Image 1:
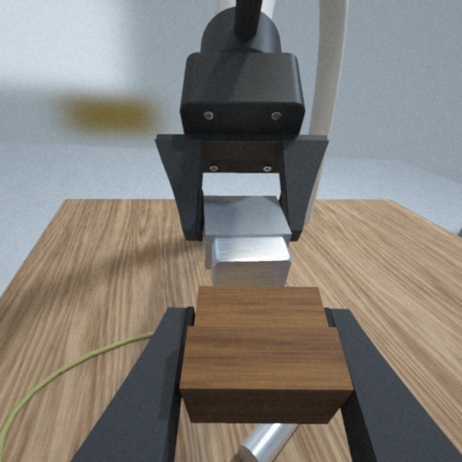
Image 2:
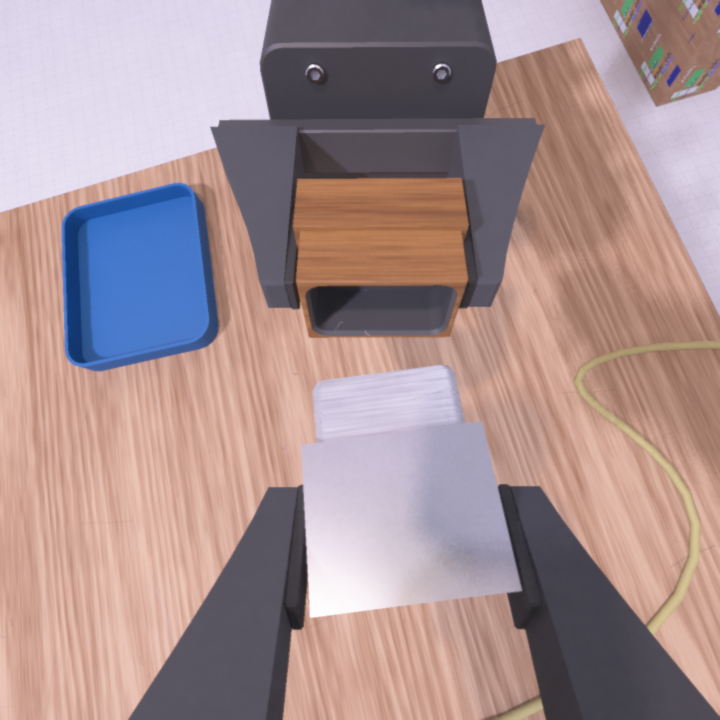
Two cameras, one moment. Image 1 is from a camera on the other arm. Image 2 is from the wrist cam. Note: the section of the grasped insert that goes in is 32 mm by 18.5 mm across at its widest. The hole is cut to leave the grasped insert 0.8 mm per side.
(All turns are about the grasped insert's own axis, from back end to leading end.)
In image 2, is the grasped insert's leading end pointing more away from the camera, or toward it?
Away

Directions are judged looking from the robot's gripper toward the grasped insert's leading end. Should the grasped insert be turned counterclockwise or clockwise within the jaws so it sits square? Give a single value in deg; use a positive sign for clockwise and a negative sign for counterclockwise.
4
